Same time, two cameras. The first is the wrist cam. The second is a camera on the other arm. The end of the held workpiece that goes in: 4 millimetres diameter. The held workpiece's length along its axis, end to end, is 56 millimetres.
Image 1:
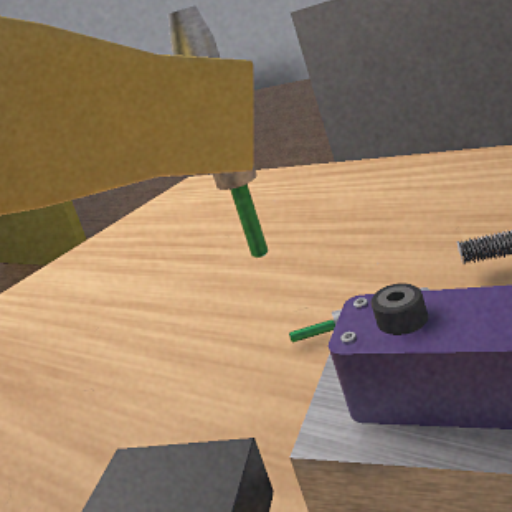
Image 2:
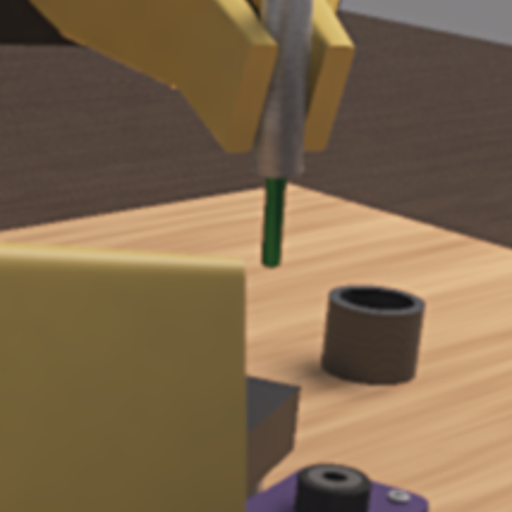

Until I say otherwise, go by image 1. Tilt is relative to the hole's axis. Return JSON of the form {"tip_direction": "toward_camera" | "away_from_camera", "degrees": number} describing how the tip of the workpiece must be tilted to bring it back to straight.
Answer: {"tip_direction": "toward_camera", "degrees": 2.0}
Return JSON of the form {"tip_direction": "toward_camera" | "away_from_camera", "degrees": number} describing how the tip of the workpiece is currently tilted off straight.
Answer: {"tip_direction": "away_from_camera", "degrees": 2.0}
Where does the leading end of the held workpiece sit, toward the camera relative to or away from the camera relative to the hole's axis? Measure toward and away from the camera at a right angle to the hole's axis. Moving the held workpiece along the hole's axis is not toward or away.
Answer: Toward
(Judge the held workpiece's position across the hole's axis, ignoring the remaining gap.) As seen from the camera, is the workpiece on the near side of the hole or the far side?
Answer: near
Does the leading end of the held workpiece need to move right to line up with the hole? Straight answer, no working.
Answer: Yes
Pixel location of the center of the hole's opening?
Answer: (395, 296)
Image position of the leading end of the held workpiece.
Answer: (260, 254)
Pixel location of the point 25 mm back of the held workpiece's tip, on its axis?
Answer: (227, 150)
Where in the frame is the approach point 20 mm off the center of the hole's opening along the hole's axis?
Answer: (375, 226)
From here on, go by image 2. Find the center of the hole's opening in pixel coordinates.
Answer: (334, 477)
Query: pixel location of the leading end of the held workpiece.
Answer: (270, 266)
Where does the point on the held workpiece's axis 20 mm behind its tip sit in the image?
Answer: (277, 160)
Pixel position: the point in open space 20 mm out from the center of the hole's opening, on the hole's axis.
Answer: (347, 370)
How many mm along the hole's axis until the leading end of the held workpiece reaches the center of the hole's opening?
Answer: 29.0 mm
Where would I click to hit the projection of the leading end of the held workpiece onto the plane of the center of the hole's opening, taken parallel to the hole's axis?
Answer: (255, 411)
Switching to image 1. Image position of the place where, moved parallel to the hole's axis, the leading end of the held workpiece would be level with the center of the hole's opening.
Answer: (298, 367)
